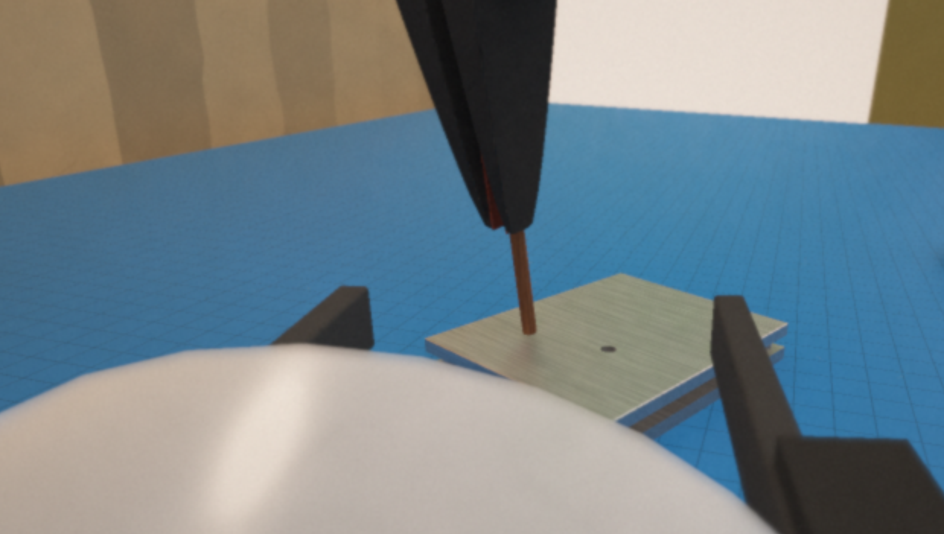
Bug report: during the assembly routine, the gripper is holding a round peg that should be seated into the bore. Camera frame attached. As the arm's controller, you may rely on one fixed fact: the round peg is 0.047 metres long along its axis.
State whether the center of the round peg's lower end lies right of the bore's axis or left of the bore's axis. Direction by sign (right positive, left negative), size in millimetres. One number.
-26.3

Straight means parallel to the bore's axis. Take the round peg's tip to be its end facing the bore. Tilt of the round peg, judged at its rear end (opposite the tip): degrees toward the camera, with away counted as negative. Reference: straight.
7°

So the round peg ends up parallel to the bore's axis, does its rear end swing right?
yes

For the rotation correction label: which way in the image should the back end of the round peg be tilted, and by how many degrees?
Right, 6°

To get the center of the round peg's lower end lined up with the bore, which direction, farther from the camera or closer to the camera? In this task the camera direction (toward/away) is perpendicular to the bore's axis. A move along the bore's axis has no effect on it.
closer

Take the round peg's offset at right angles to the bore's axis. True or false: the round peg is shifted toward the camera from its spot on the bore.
False

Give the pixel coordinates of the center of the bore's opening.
(608, 349)

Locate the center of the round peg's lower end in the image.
(529, 331)

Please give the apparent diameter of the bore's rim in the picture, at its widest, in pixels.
16 px

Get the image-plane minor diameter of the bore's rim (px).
7 px

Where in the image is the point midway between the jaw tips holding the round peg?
(509, 227)

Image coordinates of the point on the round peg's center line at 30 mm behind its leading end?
(519, 249)

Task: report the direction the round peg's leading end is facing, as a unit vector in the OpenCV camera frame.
[0.06, 0.88, 0.48]

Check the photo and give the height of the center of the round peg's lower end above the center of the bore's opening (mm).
1.7 mm

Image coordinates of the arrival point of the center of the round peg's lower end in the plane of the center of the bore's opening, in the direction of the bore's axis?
(529, 336)
